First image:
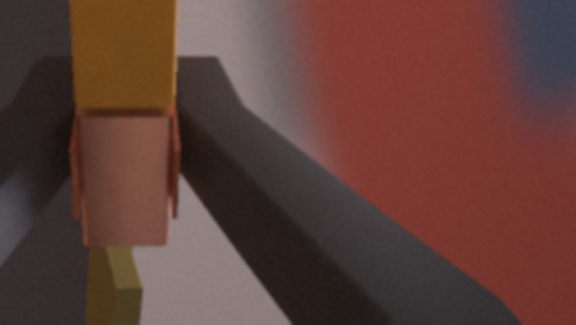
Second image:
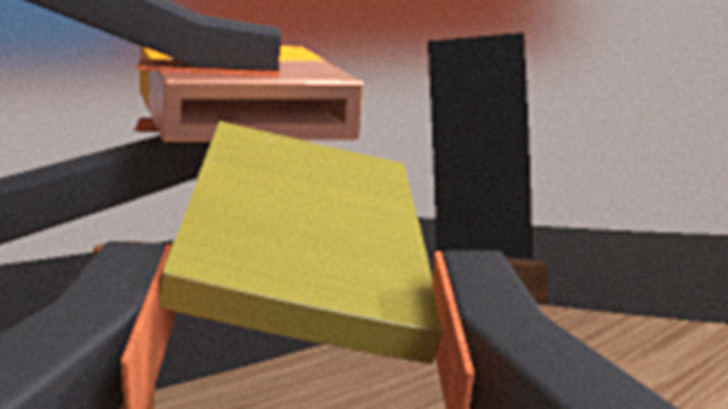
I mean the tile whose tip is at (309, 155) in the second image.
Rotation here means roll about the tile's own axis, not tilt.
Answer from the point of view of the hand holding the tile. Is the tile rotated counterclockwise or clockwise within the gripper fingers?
clockwise
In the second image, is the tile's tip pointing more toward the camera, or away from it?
away
